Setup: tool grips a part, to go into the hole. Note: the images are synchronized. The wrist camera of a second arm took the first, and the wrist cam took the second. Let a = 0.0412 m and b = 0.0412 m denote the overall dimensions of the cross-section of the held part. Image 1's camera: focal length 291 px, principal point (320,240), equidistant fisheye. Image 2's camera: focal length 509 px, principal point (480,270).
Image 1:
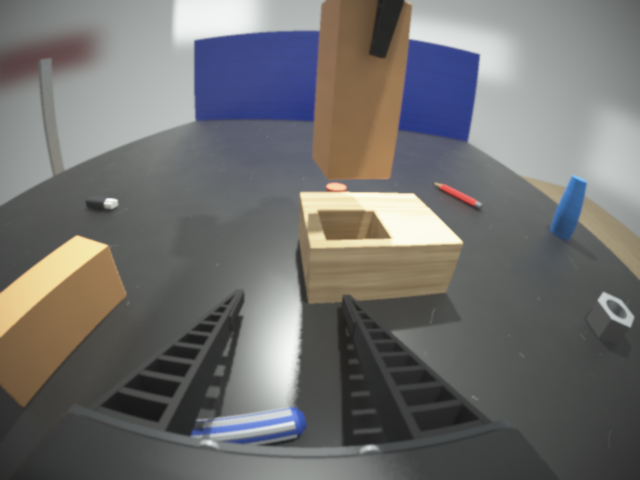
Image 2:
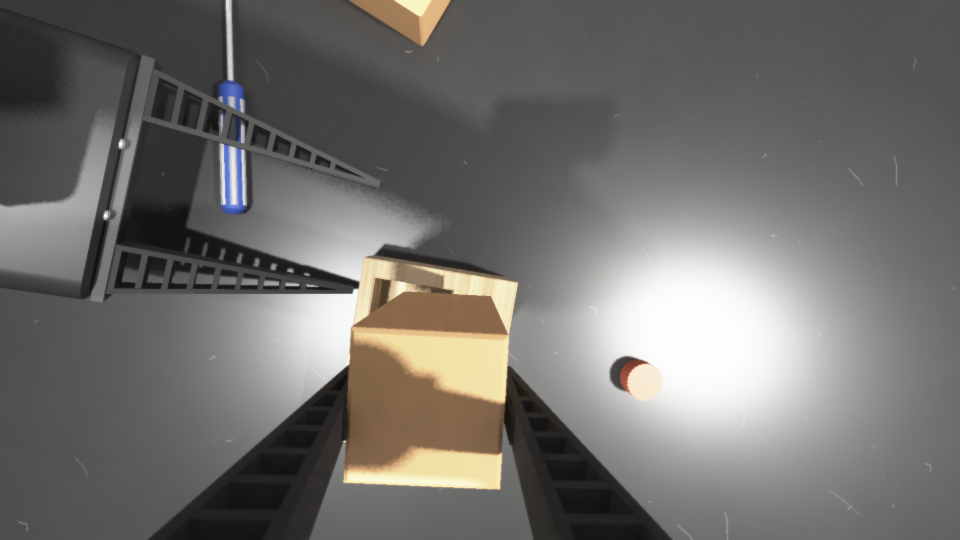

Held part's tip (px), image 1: (348,168)
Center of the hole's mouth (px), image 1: (352,222)
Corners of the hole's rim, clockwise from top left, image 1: (317,209), (373,209), (393,238), (326,239)
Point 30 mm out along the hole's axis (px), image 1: (357,179)
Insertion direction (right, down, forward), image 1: [-0.05, 0.86, 0.50]
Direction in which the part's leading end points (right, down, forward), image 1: [-0.06, 0.83, 0.55]
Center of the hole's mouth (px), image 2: (407,322)
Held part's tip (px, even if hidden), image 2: (445,336)
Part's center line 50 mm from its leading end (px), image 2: (439,359)
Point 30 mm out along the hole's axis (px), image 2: (403,332)
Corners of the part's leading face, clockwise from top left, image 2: (406,293), (488,298), (483,378), (402,374)
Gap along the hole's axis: 0.0311 m
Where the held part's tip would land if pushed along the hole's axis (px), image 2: (444,325)
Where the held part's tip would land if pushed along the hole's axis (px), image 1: (344,210)

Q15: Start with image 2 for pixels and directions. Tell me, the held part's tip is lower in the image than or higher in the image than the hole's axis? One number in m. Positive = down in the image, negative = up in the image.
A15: 0.0021

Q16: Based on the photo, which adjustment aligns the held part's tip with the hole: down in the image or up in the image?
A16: Up

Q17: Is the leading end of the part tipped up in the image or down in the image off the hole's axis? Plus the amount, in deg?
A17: Down, 1 degree

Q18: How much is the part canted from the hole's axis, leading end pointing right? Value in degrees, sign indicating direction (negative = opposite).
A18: 3

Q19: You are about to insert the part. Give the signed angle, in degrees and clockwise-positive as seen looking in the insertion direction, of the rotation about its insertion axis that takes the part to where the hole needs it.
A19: +6°

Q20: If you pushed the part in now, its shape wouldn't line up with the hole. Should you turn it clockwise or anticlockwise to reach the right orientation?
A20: Turn it clockwise.

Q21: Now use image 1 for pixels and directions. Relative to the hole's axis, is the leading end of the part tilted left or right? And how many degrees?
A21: Left, 1 degree
